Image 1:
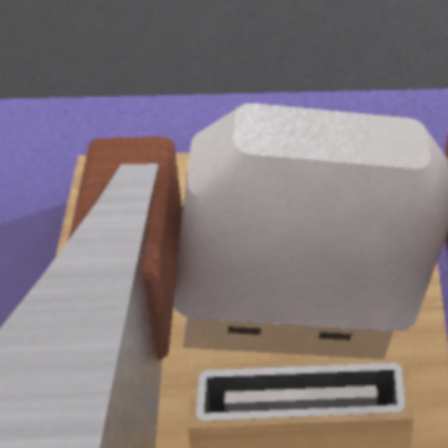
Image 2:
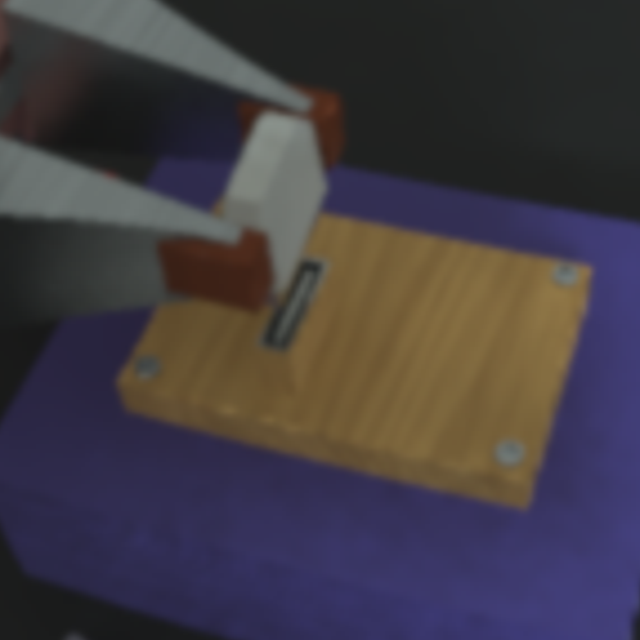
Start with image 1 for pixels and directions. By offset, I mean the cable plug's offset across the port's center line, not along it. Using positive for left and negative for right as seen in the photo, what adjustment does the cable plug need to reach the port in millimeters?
-1.9 mm
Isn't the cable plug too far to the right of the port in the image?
No
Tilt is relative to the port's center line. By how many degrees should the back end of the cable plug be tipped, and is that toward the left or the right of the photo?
9.5°, toward the left.
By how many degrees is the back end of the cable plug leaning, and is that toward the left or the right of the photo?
9.5°, toward the right.
